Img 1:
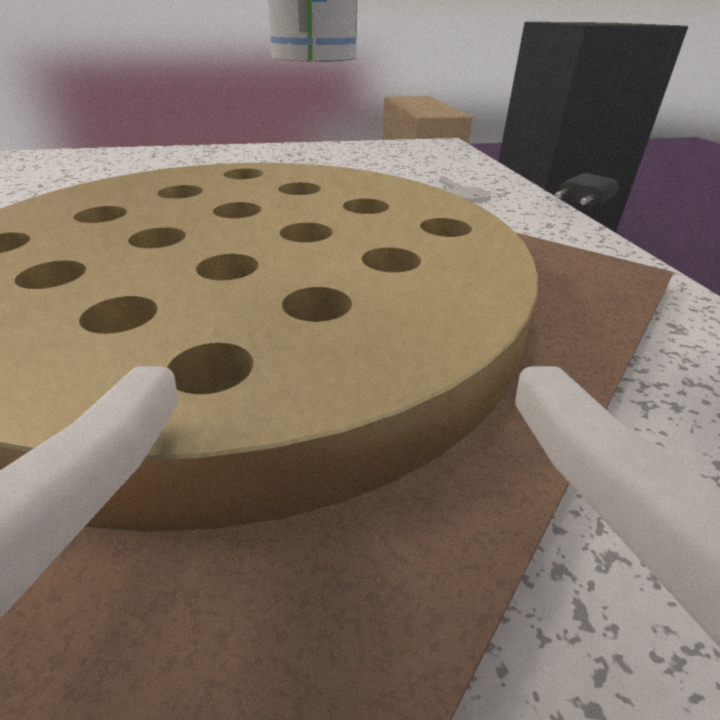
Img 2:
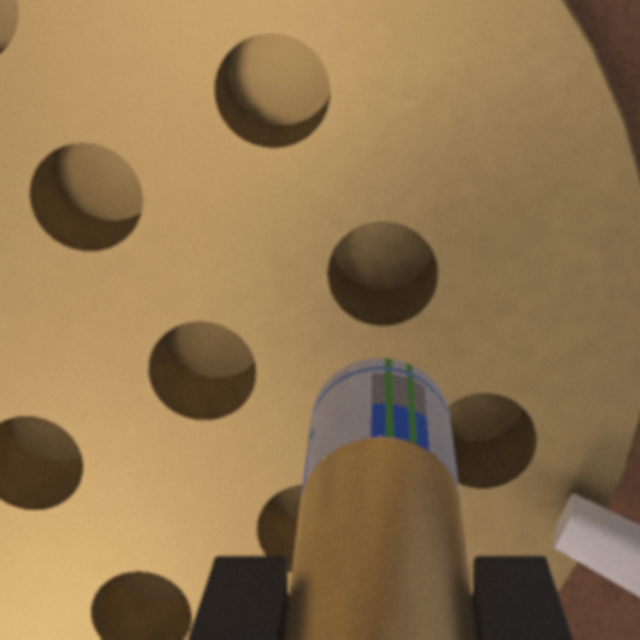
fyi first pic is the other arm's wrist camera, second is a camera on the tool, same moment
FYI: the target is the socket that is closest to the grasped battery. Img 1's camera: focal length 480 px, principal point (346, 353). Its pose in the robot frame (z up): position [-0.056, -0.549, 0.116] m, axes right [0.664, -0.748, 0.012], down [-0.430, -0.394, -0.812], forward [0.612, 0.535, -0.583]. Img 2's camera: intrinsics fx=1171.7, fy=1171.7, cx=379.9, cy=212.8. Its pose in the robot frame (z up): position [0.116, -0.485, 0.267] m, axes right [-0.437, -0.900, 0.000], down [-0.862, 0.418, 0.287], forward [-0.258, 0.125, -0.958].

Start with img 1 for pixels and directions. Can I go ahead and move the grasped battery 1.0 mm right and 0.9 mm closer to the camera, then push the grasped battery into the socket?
Not yet. That move goes the wrong way. Move the grasped battery 1.0 mm left and 0.9 mm closer to the camera. Then guide it straight in.
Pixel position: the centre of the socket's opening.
(317, 303)
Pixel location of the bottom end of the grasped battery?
(314, 58)
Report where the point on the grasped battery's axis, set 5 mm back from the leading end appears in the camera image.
(313, 34)
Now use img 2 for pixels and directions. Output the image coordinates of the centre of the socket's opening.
(382, 274)
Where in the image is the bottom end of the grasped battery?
(380, 420)
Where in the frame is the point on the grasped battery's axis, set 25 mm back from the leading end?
(380, 507)
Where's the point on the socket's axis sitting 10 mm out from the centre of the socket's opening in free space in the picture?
(382, 291)
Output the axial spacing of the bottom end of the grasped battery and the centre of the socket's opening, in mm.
69.3
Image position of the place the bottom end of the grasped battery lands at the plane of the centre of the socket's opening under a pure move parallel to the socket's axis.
(380, 268)
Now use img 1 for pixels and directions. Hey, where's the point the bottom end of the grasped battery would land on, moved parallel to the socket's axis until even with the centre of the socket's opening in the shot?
(320, 301)
